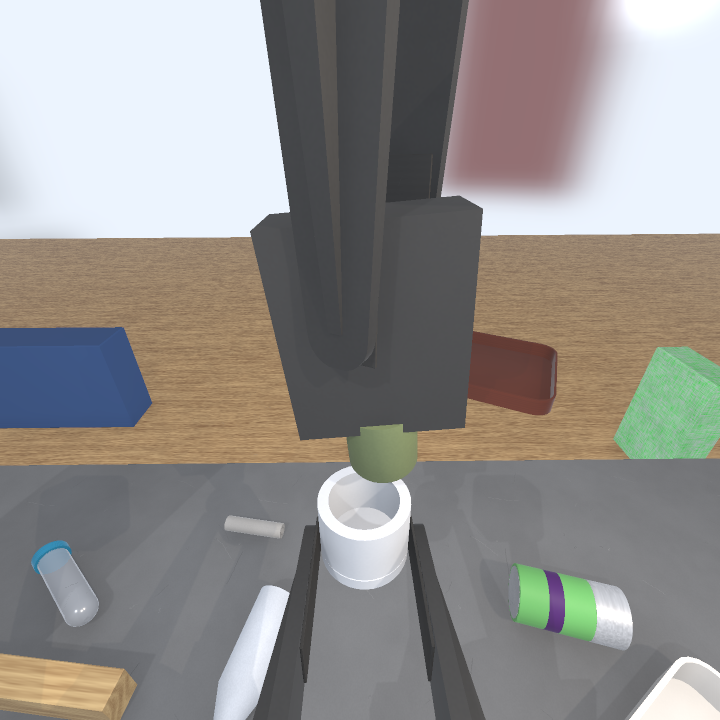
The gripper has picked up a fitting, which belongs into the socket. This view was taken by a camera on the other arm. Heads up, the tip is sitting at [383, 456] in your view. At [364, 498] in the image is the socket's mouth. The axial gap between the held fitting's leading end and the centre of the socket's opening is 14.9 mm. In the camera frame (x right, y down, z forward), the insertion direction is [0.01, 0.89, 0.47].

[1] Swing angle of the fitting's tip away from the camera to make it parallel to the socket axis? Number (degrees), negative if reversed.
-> -4.2
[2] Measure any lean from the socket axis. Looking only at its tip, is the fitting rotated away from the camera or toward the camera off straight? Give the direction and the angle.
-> Away from the camera, 4.2°
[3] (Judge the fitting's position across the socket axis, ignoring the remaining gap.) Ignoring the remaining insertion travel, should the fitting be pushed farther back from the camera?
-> No.
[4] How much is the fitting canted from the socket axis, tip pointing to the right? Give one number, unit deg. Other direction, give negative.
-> 4.5
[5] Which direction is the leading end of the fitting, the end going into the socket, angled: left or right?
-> right
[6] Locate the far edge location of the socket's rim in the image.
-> [365, 471]
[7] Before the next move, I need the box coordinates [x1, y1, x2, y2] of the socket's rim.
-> [328, 472, 400, 529]
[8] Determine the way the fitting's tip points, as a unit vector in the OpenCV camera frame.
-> [0.09, 0.85, 0.52]
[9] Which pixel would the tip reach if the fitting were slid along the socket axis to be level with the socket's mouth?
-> [382, 491]
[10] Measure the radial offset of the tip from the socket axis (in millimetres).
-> 6.6 mm
